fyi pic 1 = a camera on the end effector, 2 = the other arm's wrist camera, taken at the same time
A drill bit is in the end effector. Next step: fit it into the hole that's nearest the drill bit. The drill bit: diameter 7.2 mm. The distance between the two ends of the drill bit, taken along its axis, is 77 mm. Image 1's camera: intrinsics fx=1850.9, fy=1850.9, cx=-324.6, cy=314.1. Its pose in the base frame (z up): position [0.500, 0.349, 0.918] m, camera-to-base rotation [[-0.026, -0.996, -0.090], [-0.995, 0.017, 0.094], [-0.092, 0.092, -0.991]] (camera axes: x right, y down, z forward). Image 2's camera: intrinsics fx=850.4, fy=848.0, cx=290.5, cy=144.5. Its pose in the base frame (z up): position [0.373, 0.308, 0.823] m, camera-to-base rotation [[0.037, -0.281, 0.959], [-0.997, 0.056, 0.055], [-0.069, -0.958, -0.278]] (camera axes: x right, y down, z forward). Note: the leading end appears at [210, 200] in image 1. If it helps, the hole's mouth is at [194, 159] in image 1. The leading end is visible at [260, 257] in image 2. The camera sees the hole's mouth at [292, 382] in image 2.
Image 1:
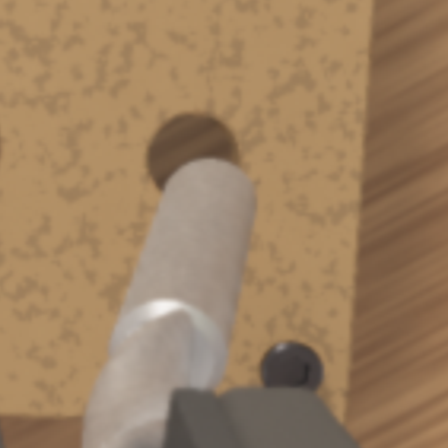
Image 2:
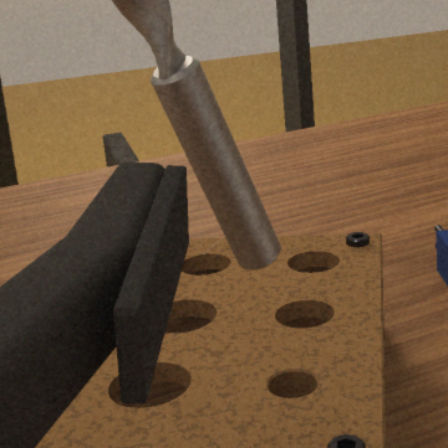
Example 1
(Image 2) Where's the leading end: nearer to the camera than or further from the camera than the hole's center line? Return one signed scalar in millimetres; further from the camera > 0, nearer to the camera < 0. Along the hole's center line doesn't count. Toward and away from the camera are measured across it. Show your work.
Leading end at [260, 257], hole at [292, 382]
Gap along the axis ≈ 24.2 mm
Pushed straight in, it lands at [272, 393]
Its miss has a component of 8.7 px nearer to the camera
Scale that way ≈ 3.34 px/mm
Offset = 8.7 / 3.34 = 2.6 mm
Final answer: -2.6
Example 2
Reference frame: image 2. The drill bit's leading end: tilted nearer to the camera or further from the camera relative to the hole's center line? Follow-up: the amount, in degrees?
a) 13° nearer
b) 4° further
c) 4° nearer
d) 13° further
d
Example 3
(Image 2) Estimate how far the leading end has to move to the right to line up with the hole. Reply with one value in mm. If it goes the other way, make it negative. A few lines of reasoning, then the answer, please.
Leading end at [260, 257], hole at [292, 382]
Gap along the axis ≈ 24.2 mm
Pushed straight in, it lands at [272, 393]
Its miss has a component of 21.0 px to the left
Scale that way ≈ 6.08 px/mm
Offset = 21.0 / 6.08 = 3.5 mm
Final answer: 3.5
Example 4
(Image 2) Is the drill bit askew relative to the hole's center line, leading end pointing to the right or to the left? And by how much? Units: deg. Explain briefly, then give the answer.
Leading end at [260, 257]
30 mm back along its center line: [186, 95]
If it were straight, that would be at [244, 67]
The difference has a component of 58.6 px to the left
At about 7.07 px/mm, that's 58.6 / 7.07 = 8.3 mm
Its rear end leans asin(8.3 / 30) = 16° that way, so its leading end points to the right
Final answer: 16° right
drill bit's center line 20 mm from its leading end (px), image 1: [187, 283]
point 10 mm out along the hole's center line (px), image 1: [216, 160]
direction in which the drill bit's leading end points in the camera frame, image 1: [0.33, -0.34, 0.88]
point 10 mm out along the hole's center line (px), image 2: [288, 329]
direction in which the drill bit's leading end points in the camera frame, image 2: [0.33, 0.81, 0.48]
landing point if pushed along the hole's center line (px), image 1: [158, 192]
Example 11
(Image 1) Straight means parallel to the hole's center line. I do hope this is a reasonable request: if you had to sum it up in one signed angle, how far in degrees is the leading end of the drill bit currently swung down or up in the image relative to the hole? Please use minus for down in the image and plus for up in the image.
+15°
